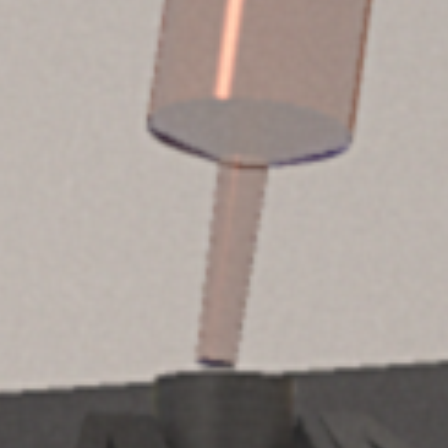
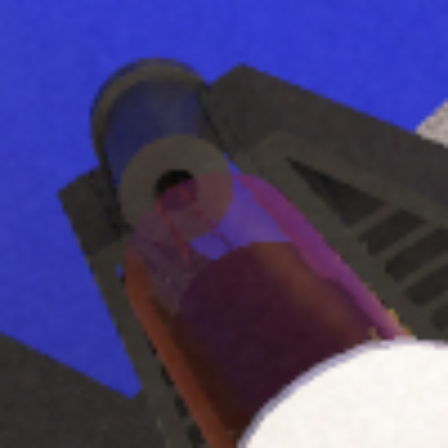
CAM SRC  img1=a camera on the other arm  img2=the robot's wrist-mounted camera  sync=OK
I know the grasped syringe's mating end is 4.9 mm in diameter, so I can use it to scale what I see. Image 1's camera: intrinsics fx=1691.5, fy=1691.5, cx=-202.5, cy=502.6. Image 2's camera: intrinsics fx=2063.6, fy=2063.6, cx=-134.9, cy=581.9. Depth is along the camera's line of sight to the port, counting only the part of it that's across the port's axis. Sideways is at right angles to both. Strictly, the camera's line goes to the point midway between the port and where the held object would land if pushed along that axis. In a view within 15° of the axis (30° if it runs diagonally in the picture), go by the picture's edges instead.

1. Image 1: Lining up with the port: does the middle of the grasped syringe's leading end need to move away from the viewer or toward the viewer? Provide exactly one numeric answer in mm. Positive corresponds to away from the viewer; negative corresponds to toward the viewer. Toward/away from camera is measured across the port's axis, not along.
0.7
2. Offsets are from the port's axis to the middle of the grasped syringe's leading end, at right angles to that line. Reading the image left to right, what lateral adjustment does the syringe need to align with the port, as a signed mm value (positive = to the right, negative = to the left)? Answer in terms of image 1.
+0.8 mm
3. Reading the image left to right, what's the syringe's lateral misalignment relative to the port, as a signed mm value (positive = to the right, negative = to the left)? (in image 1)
-0.8 mm
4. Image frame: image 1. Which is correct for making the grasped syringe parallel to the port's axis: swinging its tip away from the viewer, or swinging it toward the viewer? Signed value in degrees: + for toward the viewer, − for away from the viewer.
-2
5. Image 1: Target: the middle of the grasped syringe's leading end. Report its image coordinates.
(215, 363)
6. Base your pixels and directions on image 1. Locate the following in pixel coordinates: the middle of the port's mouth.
(223, 380)
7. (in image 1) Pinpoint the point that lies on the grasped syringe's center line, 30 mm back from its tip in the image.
(256, 74)
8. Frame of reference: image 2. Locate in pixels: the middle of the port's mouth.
(176, 190)
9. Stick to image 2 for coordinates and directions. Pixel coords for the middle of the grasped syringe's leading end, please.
(173, 202)
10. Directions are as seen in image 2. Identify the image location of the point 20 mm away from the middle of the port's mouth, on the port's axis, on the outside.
(197, 254)
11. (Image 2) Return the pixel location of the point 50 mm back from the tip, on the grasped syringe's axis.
(275, 346)
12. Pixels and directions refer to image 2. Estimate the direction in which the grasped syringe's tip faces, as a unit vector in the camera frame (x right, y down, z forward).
[-0.07, -0.45, 0.89]
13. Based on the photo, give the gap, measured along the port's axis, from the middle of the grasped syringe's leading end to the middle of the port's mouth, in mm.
1.6 mm
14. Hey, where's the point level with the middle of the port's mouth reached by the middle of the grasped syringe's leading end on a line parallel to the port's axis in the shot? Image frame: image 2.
(171, 198)
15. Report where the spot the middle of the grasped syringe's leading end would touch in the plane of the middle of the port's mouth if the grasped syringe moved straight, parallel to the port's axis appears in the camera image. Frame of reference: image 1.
(214, 379)
